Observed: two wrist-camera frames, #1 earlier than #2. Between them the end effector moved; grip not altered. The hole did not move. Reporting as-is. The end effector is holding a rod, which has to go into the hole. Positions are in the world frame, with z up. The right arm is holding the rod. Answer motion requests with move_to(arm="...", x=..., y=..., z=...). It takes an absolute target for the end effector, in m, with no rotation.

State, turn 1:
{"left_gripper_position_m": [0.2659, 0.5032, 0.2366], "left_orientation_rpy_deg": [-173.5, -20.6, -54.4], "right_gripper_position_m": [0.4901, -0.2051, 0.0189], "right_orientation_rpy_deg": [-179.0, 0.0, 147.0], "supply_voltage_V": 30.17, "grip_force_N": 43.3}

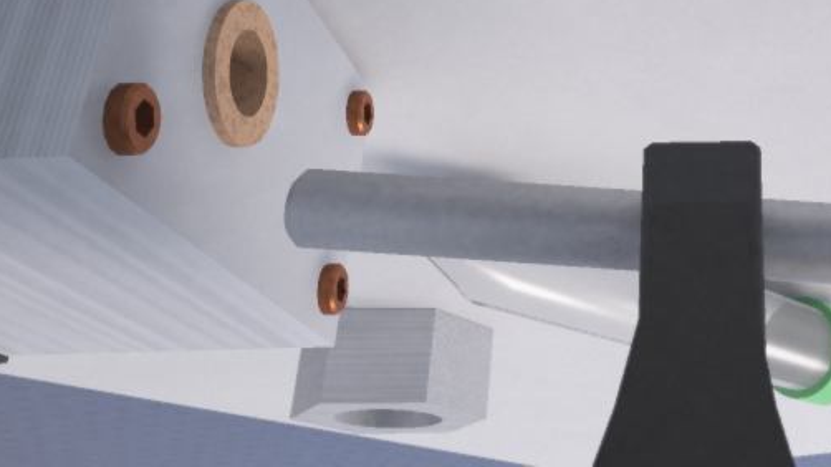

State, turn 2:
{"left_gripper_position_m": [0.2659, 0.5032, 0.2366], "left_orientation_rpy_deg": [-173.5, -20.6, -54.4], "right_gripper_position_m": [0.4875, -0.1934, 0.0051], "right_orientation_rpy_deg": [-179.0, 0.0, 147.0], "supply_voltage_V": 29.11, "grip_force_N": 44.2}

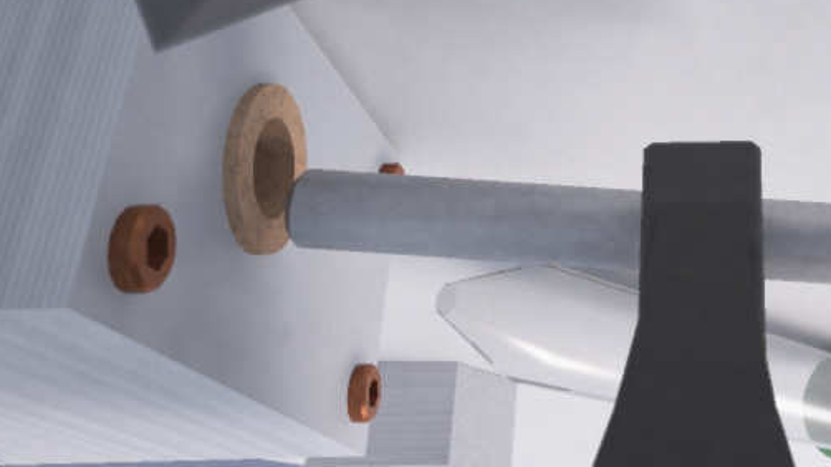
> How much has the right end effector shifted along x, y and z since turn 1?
[-0.0026, 0.0117, -0.0138]
